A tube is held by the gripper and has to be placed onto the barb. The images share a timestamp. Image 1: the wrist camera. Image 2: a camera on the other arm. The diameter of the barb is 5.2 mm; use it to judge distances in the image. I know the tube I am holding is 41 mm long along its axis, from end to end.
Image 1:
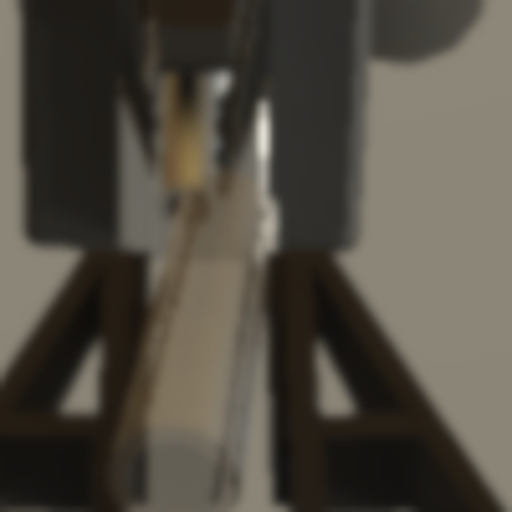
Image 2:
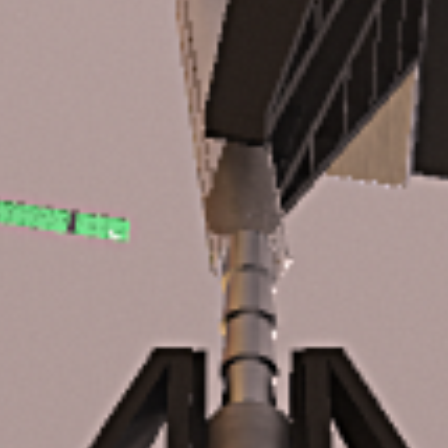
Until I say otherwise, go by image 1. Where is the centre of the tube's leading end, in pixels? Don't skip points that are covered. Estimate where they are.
[226, 215]
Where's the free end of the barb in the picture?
[184, 208]
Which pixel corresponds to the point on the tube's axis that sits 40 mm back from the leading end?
[177, 470]
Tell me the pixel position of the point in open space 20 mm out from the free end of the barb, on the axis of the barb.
[181, 348]
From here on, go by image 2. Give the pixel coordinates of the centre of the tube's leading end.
[251, 265]
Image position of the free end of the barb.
[248, 245]
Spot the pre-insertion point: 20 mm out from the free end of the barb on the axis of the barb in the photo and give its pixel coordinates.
[248, 119]
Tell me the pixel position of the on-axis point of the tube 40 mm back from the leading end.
[209, 11]
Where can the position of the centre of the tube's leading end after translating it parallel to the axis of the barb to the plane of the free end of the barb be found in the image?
[251, 269]
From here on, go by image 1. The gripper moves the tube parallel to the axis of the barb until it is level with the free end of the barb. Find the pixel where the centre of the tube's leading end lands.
[226, 211]
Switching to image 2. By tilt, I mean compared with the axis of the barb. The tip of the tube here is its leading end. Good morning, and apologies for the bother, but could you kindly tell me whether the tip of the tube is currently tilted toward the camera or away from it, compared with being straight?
Away
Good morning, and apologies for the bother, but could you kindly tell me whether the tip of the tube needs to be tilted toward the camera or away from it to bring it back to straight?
Toward
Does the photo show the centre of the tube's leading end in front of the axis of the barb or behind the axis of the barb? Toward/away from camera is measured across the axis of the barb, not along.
behind
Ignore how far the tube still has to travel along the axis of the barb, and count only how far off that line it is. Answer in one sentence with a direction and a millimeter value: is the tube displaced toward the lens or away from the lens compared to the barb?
It is displaced 3 mm away from the lens.
